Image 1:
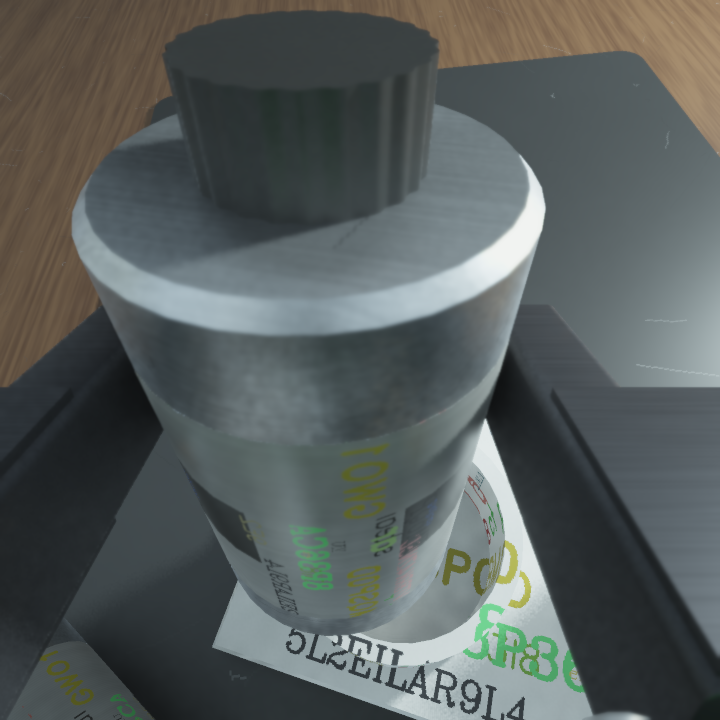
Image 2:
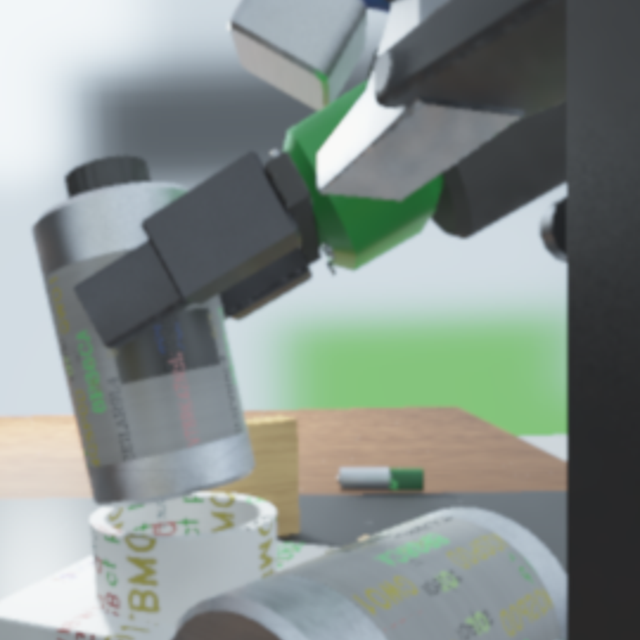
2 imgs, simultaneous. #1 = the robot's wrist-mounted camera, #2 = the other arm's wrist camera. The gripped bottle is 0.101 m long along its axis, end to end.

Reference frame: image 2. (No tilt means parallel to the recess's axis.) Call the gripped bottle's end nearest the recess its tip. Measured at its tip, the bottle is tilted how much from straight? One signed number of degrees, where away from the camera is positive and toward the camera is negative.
-5°
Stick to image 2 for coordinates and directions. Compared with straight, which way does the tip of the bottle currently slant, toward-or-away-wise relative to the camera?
Toward the camera
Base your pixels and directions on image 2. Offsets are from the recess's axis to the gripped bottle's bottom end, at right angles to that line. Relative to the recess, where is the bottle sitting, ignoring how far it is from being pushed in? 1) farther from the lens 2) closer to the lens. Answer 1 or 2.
2
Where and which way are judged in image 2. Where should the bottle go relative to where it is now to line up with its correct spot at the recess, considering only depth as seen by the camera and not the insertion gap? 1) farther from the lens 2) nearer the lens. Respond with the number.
1
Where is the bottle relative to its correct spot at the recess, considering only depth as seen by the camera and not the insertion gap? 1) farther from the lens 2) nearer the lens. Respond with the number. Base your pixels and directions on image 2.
2
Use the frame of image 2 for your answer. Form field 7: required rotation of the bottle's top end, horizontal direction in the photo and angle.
Right, 10°
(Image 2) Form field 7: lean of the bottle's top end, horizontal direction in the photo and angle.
Left, 10°
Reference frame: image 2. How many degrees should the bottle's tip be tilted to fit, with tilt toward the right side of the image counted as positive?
-10°
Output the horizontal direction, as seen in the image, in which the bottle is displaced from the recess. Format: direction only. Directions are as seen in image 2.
left
